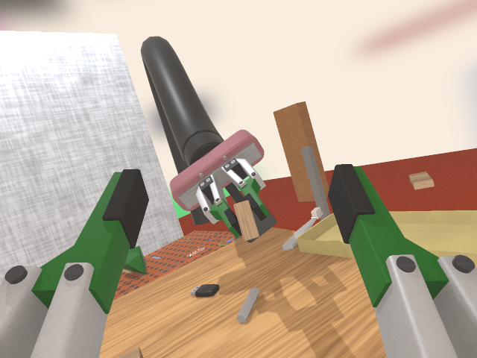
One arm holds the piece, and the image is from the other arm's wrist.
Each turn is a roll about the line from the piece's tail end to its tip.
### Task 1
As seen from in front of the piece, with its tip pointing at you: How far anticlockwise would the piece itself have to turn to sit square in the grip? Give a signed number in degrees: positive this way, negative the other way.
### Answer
+19
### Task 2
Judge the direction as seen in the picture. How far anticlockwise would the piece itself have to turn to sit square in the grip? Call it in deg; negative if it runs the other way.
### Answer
+19
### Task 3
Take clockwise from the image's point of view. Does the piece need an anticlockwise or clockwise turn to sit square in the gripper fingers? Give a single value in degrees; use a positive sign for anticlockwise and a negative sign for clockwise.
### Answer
+19
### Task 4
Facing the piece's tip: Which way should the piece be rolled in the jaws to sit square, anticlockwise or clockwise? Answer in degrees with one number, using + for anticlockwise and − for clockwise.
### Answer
+19
